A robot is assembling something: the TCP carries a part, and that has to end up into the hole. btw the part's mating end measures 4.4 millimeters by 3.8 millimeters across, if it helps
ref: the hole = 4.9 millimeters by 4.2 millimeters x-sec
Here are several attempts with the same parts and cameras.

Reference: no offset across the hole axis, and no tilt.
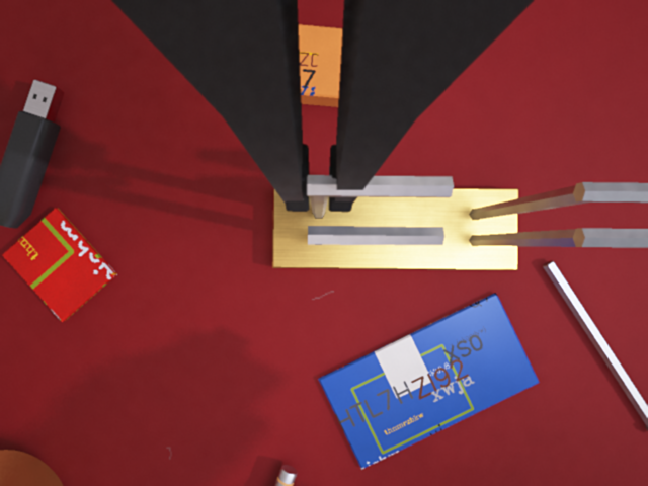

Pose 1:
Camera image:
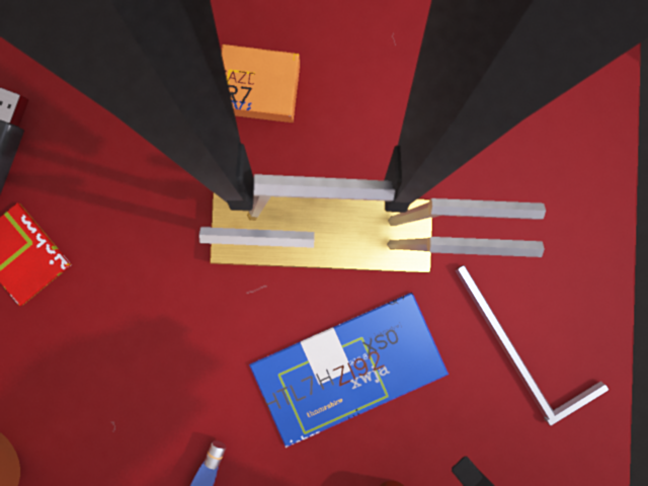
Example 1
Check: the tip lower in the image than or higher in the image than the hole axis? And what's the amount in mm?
0.0 mm
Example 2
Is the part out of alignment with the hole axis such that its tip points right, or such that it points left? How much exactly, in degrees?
left, 10°
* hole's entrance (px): (252, 215)
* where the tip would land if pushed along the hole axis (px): (261, 215)

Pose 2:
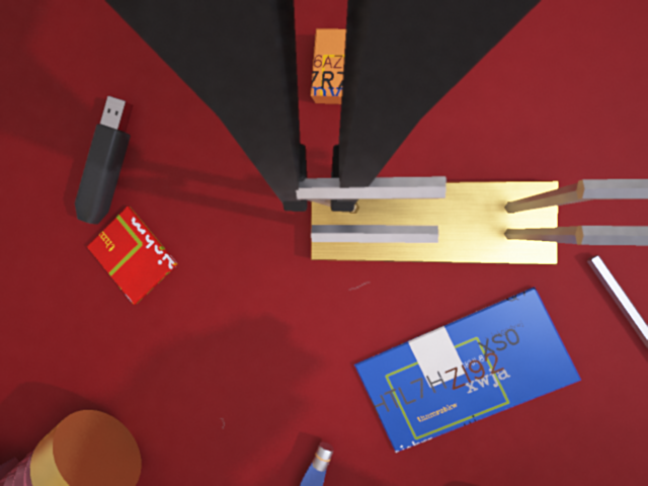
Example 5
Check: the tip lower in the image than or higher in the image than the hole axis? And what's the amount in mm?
0.0 mm
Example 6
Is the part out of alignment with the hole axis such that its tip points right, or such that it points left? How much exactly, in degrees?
0°
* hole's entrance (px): (353, 207)
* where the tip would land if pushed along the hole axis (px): (353, 207)

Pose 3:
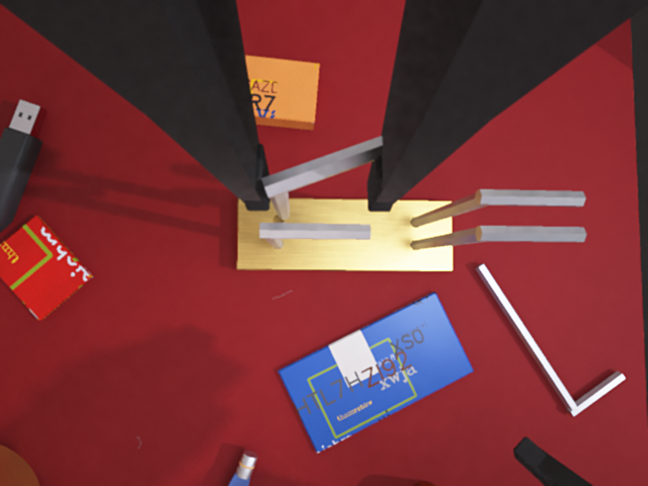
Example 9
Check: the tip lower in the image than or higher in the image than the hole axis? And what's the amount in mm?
higher, 0.2 mm
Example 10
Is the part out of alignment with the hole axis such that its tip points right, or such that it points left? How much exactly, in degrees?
0°
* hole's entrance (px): (278, 220)
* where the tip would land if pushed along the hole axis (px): (285, 220)

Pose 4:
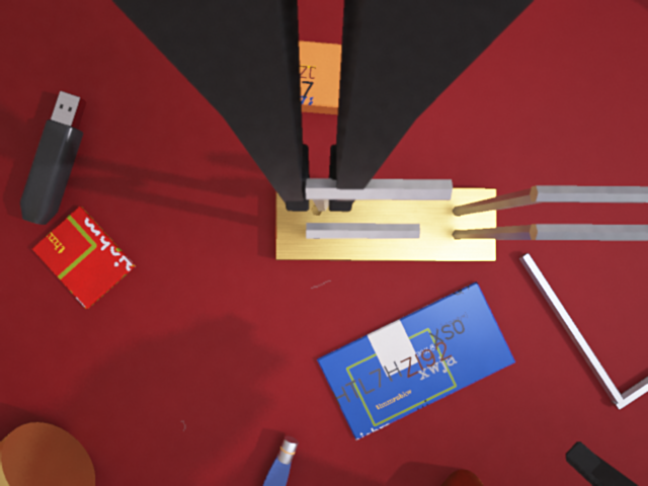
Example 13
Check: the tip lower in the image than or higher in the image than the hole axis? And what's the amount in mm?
higher, 0.3 mm
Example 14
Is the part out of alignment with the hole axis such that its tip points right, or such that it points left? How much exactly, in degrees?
right, 1°
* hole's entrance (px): (316, 210)
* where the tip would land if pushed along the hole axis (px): (321, 209)

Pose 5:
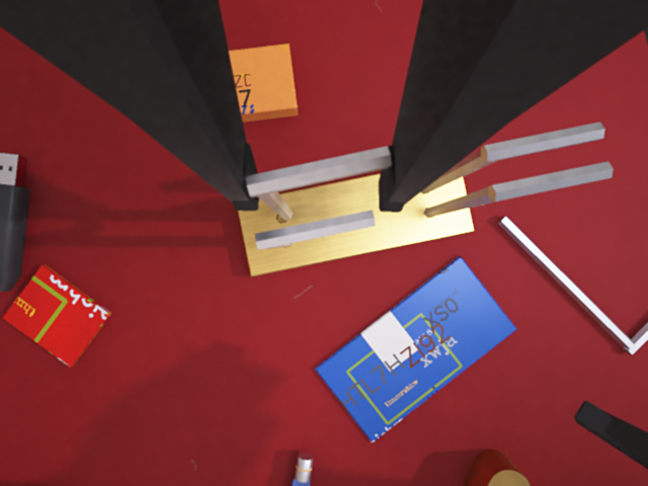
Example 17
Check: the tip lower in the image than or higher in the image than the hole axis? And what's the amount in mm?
higher, 0.5 mm
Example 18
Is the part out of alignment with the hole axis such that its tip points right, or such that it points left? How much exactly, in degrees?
0°
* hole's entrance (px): (282, 217)
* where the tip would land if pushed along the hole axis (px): (289, 216)

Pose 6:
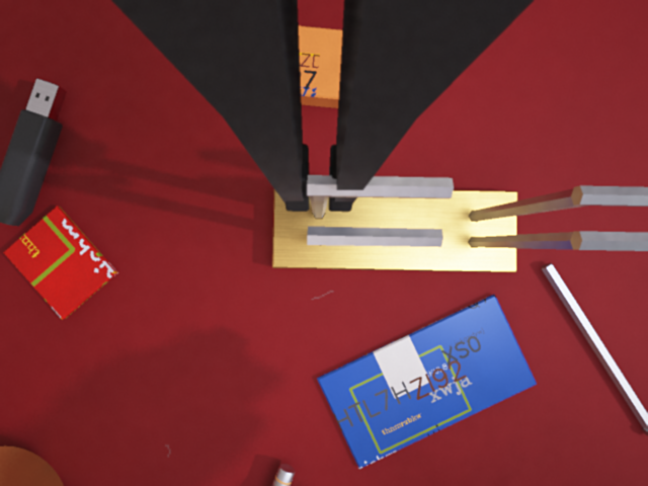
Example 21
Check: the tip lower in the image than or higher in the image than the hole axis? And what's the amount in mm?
higher, 0.1 mm
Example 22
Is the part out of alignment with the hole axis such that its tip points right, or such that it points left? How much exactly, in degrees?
0°
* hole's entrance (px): (318, 213)
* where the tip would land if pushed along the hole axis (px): (318, 212)

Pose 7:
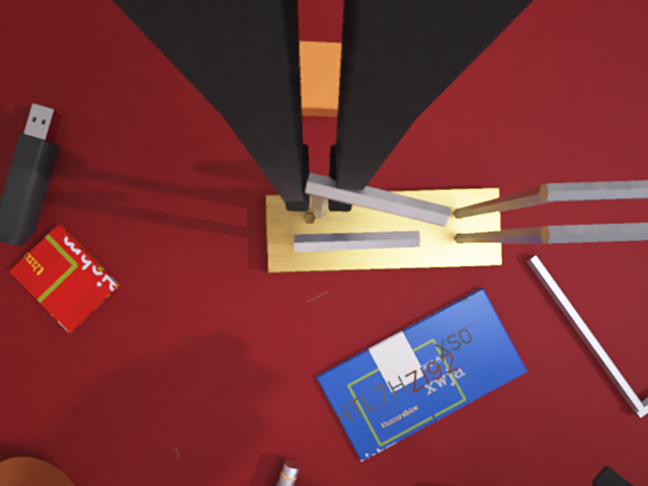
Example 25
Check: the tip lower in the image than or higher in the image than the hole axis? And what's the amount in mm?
higher, 1.4 mm
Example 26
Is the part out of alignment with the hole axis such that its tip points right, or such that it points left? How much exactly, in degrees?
0°
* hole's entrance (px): (309, 218)
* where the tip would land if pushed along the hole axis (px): (319, 214)
